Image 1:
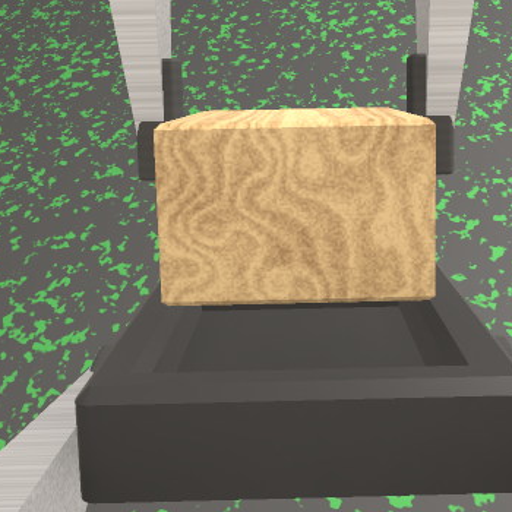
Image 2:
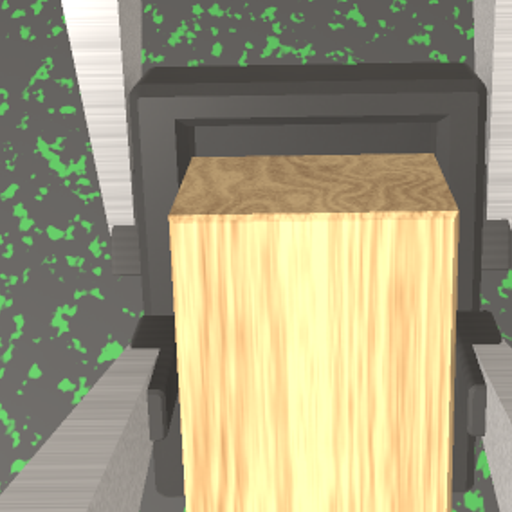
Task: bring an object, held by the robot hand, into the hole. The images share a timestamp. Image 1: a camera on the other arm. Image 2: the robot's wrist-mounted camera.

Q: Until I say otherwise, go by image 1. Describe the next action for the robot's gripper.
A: It's lined up and straight, so push it straight in.

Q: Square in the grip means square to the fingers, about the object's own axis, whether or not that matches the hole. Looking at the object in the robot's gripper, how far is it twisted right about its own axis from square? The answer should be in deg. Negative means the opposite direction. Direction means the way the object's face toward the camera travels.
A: 0
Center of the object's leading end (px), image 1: [298, 261]
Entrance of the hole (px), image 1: [299, 304]
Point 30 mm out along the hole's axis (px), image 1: [296, 142]
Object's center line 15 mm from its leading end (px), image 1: [297, 179]
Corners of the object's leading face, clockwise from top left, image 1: [210, 234], [386, 230], [428, 300], [168, 306]
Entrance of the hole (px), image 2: [314, 273]
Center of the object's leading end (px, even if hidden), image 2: [315, 294]
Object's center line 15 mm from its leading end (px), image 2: [315, 339]
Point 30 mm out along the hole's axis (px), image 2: [316, 363]
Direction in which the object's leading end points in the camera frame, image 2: [0.00, -0.24, 0.97]
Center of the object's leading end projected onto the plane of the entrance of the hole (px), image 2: [314, 273]
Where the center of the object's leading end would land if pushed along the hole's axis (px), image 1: [299, 304]

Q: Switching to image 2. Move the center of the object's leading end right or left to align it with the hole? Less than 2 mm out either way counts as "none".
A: none
